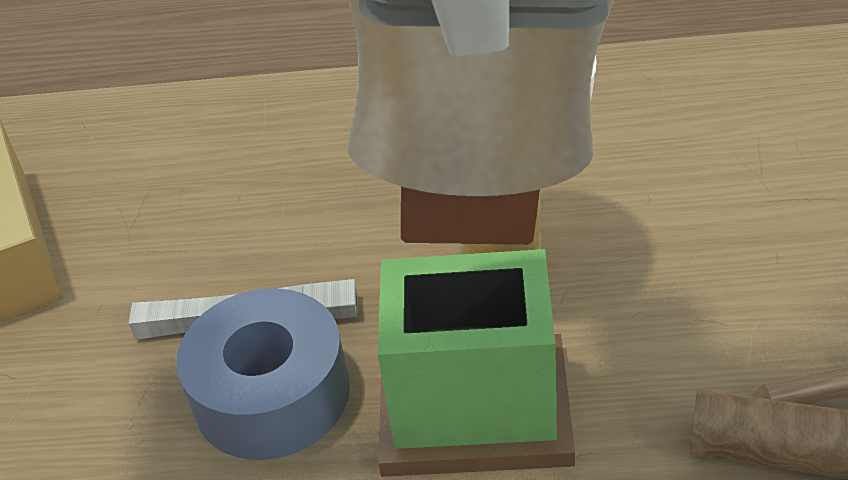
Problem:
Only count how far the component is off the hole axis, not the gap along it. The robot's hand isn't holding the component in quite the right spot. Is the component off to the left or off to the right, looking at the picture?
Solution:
It's off to the right.
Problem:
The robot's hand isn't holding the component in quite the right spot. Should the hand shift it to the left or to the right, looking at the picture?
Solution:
It should shift it to the left.
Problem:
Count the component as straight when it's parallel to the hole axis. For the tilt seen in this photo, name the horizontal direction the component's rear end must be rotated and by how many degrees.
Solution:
Left, 6°
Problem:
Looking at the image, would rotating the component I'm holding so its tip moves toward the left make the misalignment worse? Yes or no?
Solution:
Yes
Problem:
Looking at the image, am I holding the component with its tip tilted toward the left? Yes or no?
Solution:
Yes
